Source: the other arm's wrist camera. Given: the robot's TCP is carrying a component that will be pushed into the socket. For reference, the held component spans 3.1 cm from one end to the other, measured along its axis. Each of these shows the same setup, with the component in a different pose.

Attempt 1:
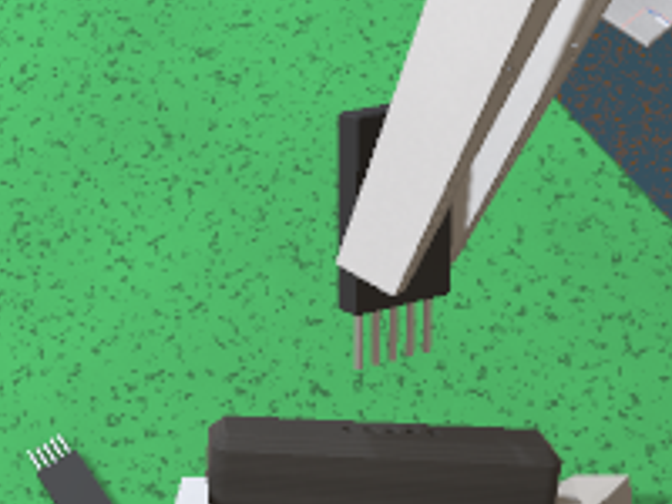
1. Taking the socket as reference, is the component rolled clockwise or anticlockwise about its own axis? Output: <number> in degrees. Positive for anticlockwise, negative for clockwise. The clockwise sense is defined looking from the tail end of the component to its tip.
29
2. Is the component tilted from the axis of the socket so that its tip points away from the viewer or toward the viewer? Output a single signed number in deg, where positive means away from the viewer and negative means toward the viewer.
2
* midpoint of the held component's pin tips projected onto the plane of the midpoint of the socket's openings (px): (386, 418)
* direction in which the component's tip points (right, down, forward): [0.08, 0.94, 0.34]

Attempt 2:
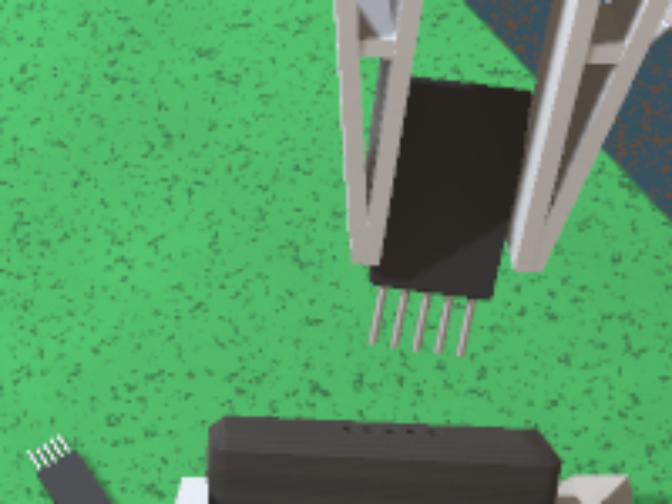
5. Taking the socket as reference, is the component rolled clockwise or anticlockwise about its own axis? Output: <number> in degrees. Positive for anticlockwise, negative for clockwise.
-2
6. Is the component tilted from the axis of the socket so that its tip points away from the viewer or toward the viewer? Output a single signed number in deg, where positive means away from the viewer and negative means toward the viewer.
-3
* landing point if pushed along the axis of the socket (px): (406, 435)
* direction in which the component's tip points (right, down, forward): [-0.10, 0.94, 0.32]

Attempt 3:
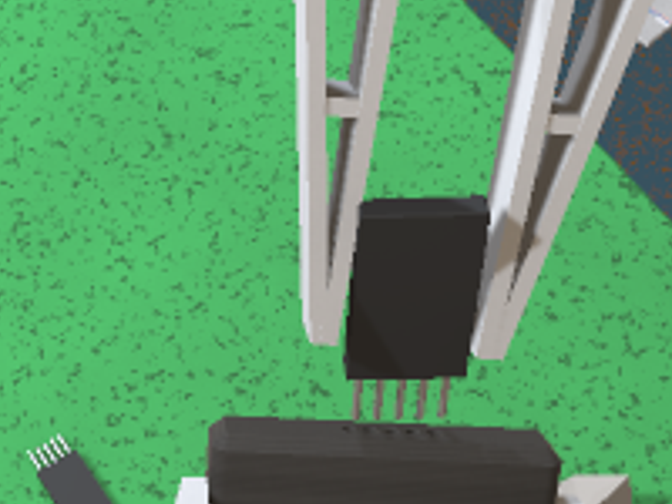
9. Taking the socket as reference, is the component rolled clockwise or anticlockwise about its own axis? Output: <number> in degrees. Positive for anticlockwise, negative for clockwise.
1
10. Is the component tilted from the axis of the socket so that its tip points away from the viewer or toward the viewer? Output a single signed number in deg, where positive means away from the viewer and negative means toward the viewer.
21
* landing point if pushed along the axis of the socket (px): (397, 427)
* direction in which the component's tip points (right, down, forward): [0.10, 0.76, 0.64]

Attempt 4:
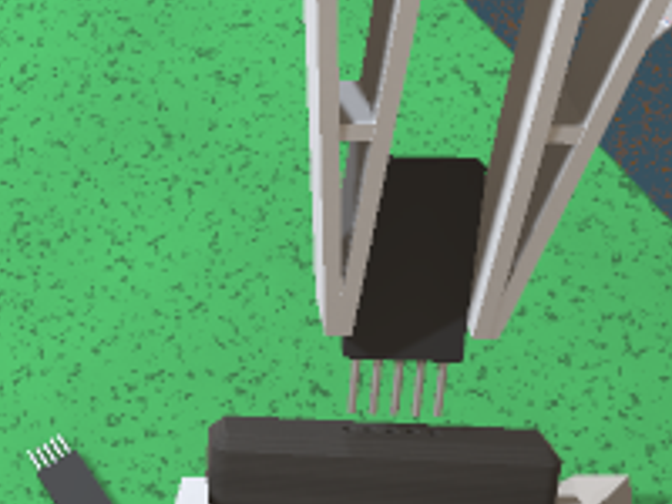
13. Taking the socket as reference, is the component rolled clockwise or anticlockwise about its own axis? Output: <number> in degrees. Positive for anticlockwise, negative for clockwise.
0
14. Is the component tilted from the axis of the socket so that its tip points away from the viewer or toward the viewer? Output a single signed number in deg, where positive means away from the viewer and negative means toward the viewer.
0
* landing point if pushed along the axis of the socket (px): (392, 430)
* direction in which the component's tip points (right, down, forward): [0.00, 0.94, 0.34]

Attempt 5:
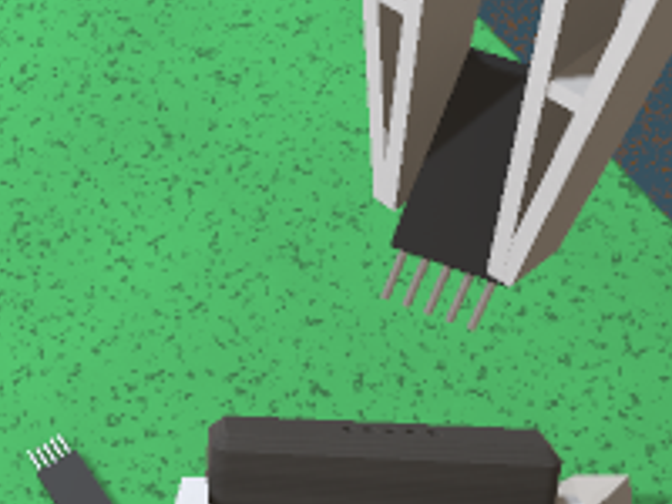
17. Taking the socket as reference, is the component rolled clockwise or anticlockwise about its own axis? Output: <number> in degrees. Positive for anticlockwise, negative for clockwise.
-15
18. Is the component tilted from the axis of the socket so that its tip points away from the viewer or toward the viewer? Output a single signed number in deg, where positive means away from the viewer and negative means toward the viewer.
15
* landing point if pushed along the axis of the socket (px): (412, 444)
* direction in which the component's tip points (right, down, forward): [-0.15, 0.77, 0.62]
